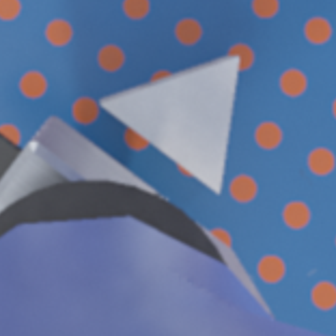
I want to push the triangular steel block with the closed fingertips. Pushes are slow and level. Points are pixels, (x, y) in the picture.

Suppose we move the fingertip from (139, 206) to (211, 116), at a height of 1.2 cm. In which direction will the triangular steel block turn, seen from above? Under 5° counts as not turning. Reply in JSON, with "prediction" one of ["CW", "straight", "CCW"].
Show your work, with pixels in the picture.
In the picture, it goes mostly up.
The center of mass is at (182, 115).
The push's line passes right of the center of mass.
Pushing up, right of the center of mass, turns it counterclockwise.
Answer: {"prediction": "CCW"}
